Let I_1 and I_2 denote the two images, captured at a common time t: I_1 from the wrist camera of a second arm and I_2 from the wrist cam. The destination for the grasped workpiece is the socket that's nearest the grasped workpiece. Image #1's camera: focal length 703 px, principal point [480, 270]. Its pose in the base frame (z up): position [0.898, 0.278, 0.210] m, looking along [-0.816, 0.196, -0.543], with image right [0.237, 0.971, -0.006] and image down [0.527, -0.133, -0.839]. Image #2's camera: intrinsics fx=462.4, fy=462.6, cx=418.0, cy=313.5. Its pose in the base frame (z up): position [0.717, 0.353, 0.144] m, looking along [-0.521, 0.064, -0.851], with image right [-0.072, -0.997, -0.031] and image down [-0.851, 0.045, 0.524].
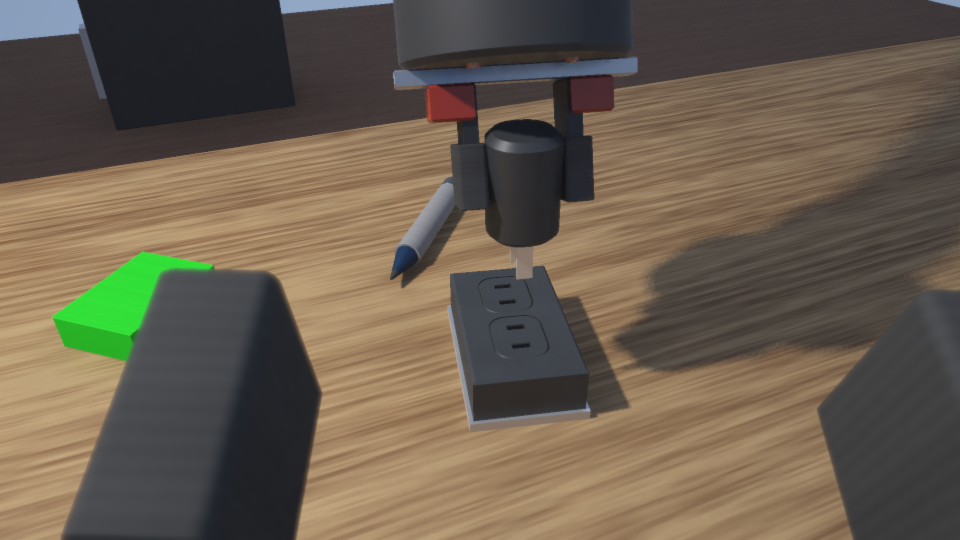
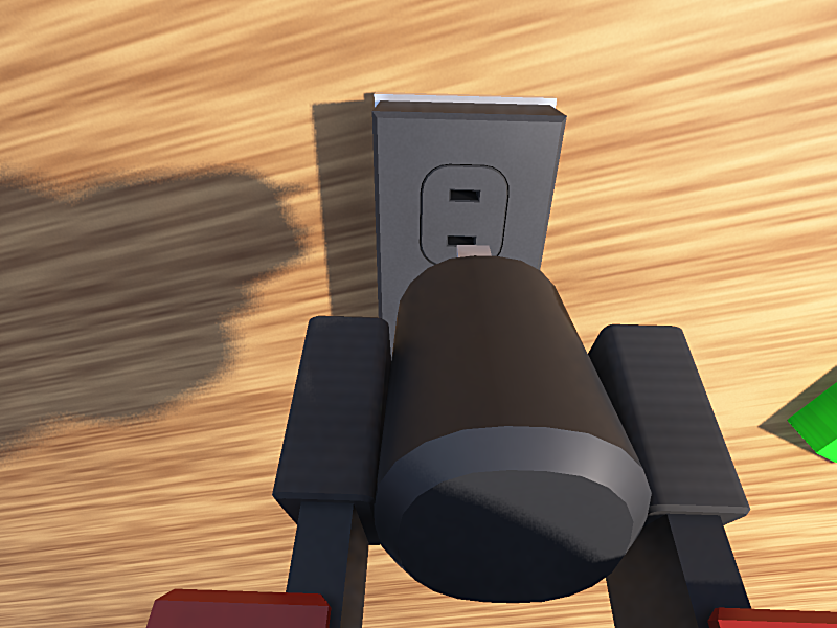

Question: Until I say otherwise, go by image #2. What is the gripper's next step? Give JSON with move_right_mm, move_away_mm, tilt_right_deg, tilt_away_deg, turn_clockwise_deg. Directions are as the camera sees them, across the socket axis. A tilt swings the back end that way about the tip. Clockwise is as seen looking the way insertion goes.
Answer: {"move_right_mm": 0.2, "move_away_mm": -0.2, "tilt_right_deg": 0, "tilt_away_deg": 0, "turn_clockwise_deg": 0}
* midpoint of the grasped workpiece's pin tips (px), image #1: [520, 269]
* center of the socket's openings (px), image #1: [518, 336]
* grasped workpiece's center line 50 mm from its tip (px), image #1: [523, 152]
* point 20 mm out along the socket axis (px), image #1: [519, 297]
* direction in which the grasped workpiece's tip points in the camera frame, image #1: [0.01, 0.84, 0.54]
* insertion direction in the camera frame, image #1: [0.01, 0.84, 0.54]
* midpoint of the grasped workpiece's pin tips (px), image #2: [470, 276]
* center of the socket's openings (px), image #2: [462, 219]
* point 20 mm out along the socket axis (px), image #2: [467, 249]
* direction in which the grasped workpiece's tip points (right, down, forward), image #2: [0.02, -0.52, 0.85]
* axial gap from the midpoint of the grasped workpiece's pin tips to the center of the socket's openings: 33.3 mm
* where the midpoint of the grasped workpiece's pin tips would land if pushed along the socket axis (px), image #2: [462, 219]
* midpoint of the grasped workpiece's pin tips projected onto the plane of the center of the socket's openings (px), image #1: [518, 335]
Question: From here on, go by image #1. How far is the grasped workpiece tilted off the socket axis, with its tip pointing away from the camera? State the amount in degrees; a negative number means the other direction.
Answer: 0
